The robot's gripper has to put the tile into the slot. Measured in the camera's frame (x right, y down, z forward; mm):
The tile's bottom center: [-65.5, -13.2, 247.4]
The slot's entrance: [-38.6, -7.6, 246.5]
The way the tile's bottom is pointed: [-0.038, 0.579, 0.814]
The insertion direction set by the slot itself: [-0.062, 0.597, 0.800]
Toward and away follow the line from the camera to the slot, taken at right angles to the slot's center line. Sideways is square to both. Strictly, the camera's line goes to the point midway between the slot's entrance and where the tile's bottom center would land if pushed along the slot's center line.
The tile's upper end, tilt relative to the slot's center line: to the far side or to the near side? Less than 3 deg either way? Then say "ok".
ok

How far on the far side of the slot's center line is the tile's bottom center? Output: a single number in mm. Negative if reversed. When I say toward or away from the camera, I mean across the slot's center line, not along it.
11.7

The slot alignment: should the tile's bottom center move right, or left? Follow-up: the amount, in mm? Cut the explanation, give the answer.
24.9 mm right

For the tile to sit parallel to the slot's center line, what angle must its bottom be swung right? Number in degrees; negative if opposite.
-2
